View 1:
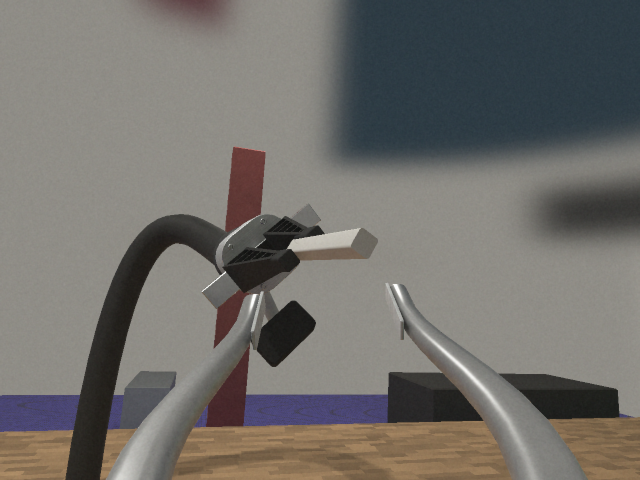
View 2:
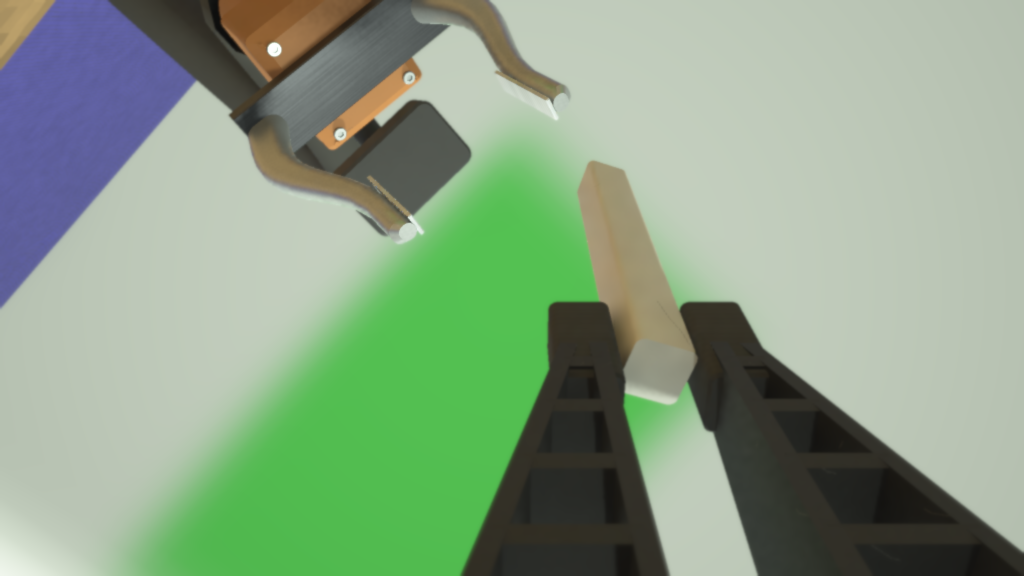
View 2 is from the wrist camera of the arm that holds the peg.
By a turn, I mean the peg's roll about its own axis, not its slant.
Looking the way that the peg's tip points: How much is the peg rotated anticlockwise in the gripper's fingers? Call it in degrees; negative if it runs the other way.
-18
